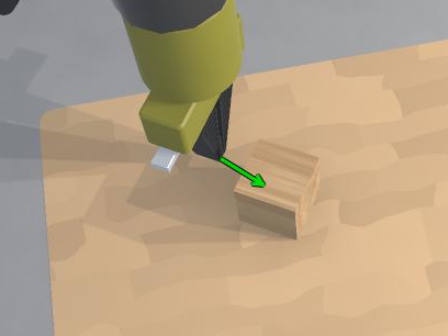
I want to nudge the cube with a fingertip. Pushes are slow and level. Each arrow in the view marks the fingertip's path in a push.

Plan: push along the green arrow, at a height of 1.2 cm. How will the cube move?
It slides along with almost no turn.
